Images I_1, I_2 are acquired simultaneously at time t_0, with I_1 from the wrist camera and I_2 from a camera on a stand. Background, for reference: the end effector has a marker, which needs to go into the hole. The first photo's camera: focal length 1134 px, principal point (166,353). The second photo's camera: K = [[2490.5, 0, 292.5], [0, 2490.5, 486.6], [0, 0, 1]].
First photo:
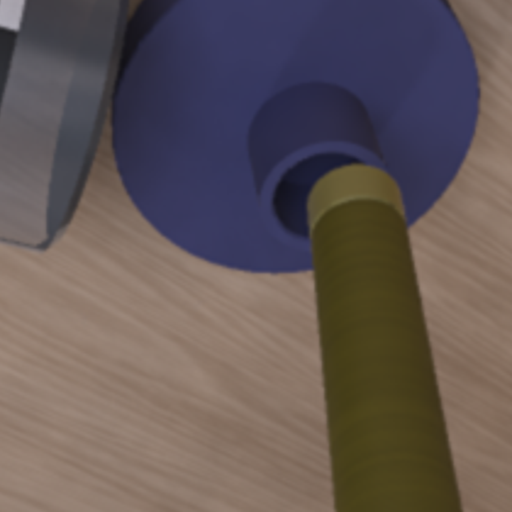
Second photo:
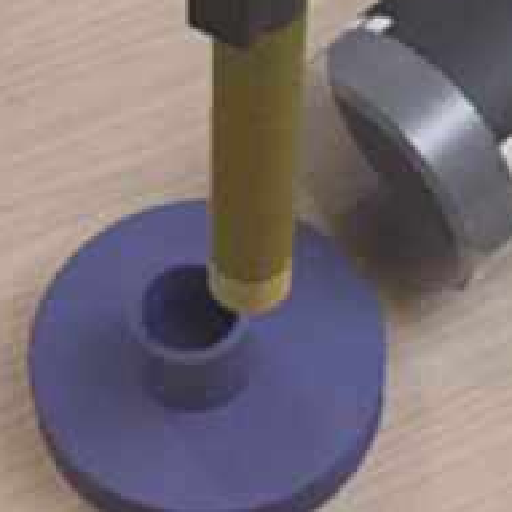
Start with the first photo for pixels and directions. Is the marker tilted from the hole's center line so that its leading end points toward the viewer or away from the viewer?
away

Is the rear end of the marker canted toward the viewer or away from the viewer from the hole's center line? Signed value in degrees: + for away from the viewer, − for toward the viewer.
-2

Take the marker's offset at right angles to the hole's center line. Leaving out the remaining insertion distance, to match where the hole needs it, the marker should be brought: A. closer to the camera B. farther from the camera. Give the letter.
B

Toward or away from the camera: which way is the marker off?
Toward the camera

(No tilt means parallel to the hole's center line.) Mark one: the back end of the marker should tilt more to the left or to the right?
right

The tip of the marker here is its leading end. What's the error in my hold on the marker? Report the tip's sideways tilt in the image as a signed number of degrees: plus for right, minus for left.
5°

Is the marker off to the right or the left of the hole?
It's off to the right.
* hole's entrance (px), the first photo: (325,198)
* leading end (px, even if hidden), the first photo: (353,200)
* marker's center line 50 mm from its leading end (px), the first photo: (382,401)
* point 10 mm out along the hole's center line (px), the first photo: (333,228)
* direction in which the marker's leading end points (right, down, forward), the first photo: [0.04, -0.68, 0.73]
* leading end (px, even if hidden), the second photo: (249,282)
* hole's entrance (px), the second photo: (189,306)
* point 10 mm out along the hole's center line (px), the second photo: (187,282)
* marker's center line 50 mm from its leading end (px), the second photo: (255,125)
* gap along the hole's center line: 21.6 mm
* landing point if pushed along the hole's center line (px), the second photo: (251,334)
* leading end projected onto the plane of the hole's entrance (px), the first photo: (333,135)

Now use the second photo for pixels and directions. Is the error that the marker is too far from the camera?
No

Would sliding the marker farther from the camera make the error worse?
No
